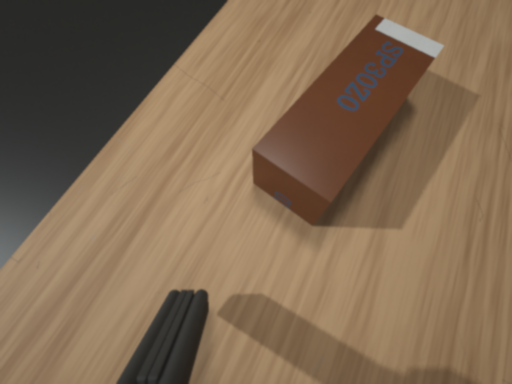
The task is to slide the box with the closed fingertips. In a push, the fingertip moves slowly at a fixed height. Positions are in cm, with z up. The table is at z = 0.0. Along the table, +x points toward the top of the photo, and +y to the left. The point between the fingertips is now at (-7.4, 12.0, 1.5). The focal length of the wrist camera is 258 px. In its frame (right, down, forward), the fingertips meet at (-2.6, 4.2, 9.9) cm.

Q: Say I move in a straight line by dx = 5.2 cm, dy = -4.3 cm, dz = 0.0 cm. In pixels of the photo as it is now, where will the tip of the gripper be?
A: (293, 179)

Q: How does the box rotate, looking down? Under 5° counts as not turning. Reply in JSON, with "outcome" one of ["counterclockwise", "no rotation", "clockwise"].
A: {"outcome": "no rotation"}
